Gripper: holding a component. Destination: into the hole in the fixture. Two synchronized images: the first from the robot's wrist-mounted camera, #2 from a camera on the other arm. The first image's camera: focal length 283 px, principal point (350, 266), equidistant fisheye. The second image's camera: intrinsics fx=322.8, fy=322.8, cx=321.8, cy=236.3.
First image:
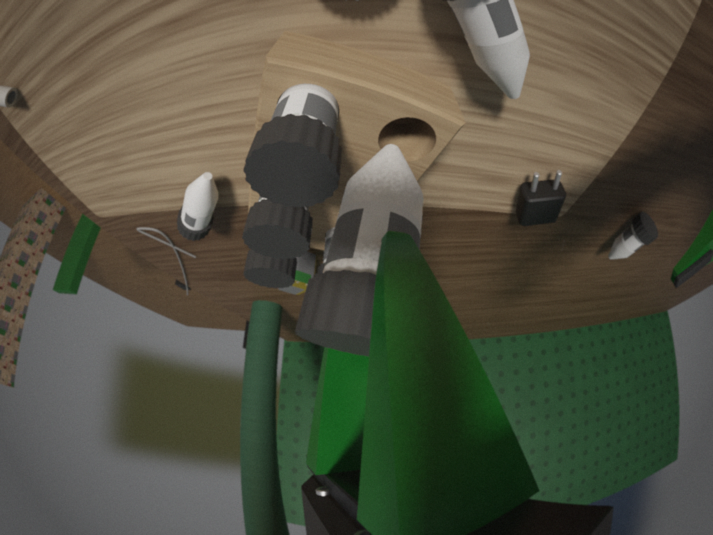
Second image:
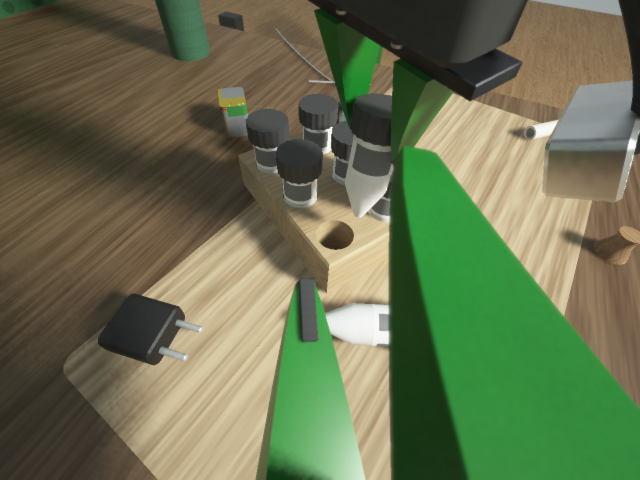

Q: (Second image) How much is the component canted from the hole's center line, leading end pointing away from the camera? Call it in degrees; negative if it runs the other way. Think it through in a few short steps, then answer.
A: If it were straight, the component would be seen about 43° from end-on
It's seen about 52° from end-on
Its rear end leans 52 - 43 = 9° away from the camera, so its leading end points toward the camera
Answer: -9
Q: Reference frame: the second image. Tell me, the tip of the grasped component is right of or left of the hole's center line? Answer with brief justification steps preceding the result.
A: Leading end at (358, 214), hole at (335, 234)
Gap along the axis ≈ 20.6 mm
Pushed straight in, it lands at (354, 233)
Its miss has a component of 19.6 px right
Scale that way ≈ 1.39 px/mm
Offset = 19.6 / 1.39 = 14.1 mm
Answer: right
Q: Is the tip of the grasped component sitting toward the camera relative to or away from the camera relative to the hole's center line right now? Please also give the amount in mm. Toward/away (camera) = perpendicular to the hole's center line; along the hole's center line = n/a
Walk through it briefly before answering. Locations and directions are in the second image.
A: The second image: leading end at (358, 214), hole at (335, 234)
The first image: leading end at (391, 150), hole at (407, 140)
Let g be the gap along the axis, d the offset away from the second image's camera, and s the offset to the right in the second image
s ≈ 14.1 mm
In the second image it looks 15.1 mm out along the axis: 0.63 g + 0.77 d - 0.04 s = 15.1
In the first image it looks -6.6 mm across the axis (right is positive): -0.97 d - 0.23 s = -6.6
Solving: g = 20.6 mm, d = 3.5 mm
Answer: 3.5 mm away
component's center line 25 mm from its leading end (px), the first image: (383, 199)
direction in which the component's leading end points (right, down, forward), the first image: [0.19, -0.89, 0.41]
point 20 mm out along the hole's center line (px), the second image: (336, 215)
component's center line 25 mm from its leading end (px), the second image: (366, 183)
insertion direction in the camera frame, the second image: [-0.03, 0.62, 0.78]
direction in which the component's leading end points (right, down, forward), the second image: [-0.12, 0.72, 0.69]
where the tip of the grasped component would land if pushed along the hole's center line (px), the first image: (389, 120)
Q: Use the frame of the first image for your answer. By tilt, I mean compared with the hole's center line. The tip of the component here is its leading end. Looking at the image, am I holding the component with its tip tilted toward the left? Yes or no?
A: No
